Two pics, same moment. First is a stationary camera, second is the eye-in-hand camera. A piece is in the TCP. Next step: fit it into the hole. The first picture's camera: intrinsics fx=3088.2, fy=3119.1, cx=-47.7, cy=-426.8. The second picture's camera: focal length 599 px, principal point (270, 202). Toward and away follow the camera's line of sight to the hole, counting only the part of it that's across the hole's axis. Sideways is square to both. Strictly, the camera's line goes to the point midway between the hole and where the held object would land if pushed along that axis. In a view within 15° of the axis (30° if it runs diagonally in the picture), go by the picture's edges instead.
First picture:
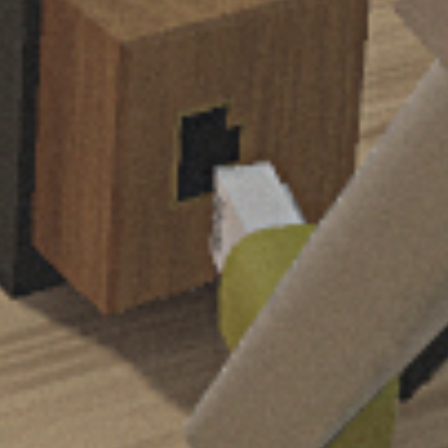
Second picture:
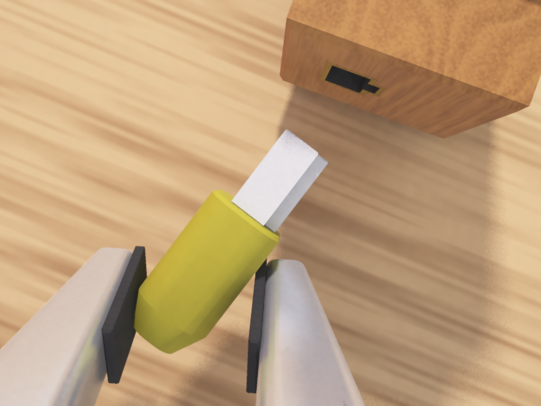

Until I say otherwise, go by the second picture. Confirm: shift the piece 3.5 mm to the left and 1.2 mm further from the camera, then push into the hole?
Not yet. That move goes the wrong way. Swing the piece's tail end 17.6 deg to the right and 2.7 deg nearer to the camera, pivoting on its leading end. Move the piece 3.5 mm to the right and 1.2 mm further from the camera. Then slide it straight in.

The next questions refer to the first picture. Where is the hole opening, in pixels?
(201, 153)

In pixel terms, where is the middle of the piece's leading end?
(239, 206)

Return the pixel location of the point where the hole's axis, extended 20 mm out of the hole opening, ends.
(297, 235)

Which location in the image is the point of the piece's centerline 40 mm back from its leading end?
(348, 428)

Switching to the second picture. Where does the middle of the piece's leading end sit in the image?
(302, 143)

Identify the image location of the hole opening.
(346, 79)

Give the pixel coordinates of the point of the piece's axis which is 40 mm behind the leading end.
(162, 326)

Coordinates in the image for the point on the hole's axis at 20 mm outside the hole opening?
(307, 188)

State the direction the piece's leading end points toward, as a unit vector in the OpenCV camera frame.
[0.61, -0.79, -0.05]

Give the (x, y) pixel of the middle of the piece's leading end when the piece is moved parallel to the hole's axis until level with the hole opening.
(328, 71)

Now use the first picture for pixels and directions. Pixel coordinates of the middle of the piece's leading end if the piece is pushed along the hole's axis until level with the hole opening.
(178, 153)

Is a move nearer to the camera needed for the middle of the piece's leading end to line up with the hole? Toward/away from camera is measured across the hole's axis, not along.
No

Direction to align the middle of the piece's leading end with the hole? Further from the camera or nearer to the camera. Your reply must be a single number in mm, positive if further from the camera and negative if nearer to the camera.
3.2
